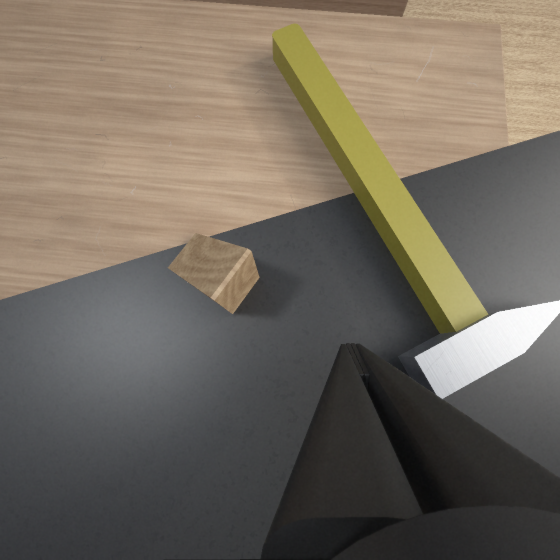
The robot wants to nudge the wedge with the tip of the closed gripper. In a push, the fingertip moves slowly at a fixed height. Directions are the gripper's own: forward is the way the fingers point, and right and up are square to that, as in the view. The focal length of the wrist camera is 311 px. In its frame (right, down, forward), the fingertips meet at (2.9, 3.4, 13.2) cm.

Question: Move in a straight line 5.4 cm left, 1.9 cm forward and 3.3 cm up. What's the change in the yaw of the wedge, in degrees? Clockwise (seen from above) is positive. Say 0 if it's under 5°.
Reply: 0
